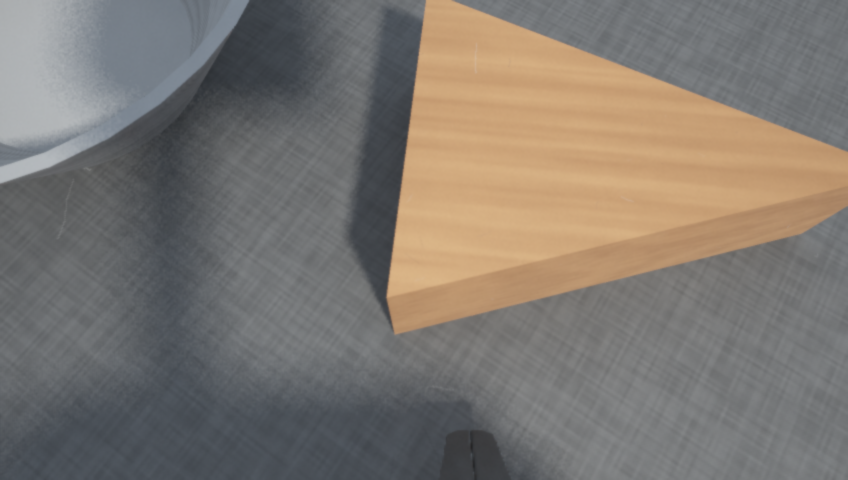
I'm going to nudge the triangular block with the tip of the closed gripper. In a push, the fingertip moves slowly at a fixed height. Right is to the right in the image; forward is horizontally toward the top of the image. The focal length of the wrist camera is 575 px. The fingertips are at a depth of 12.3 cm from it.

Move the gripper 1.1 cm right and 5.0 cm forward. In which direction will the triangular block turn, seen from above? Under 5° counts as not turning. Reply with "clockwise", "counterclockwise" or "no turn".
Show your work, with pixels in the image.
The push goes from (469, 438) to (509, 222).
In the image, it goes mostly up.
The center of mass is at (553, 179). Projected to the push's height, it's at (546, 195).
The push's line passes left of the center of mass.
Pushing up, left of the center of mass, turns it clockwise.
Answer: clockwise
